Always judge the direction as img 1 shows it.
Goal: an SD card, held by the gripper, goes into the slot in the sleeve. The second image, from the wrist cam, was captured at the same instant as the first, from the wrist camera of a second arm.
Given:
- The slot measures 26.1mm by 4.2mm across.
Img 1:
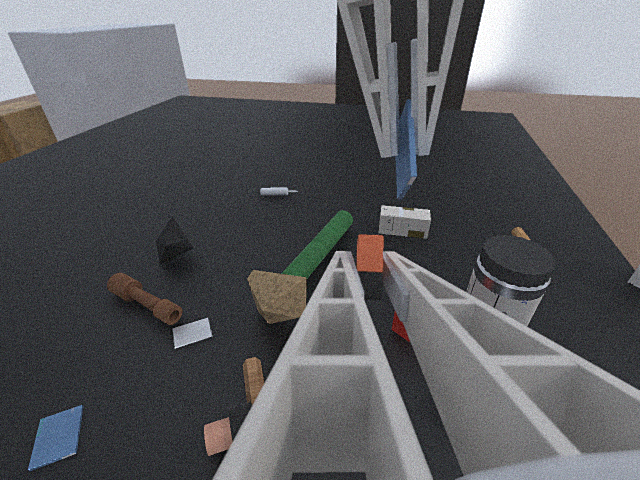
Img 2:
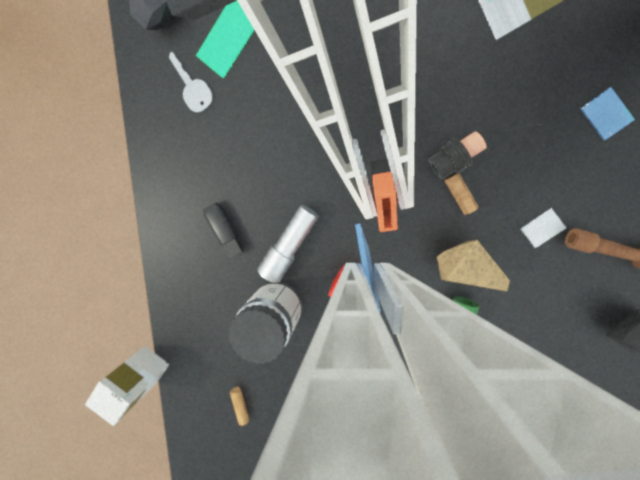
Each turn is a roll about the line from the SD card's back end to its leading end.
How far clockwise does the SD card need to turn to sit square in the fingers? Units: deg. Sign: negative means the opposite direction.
-16.9
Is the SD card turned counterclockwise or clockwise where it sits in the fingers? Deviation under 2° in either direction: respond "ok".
clockwise
